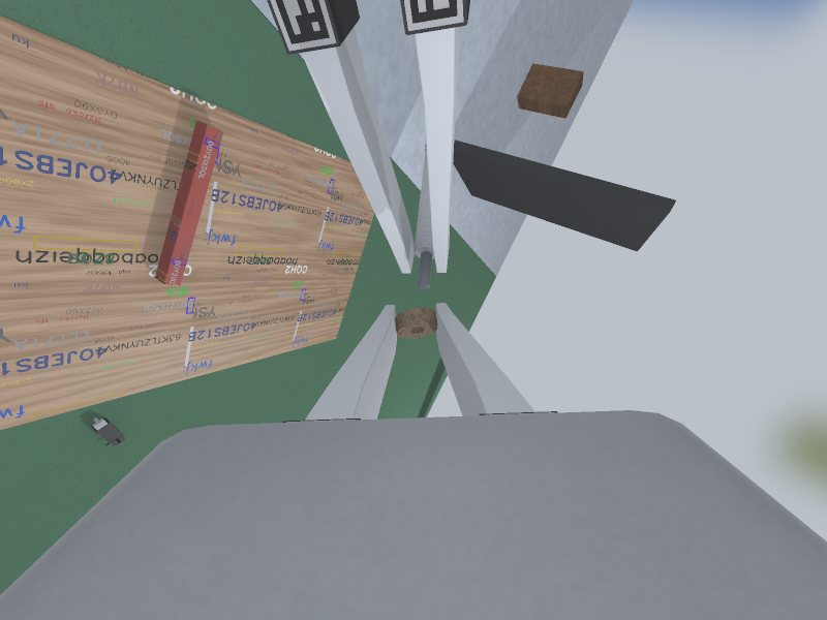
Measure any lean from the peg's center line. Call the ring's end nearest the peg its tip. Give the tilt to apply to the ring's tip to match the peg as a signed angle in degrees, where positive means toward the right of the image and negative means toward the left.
+15°
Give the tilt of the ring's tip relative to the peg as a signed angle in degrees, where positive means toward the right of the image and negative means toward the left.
-15°
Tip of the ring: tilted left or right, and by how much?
Left by 15°
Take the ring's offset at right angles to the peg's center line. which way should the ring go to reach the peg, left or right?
right
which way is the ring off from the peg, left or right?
left
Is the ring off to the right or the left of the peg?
It's off to the left.
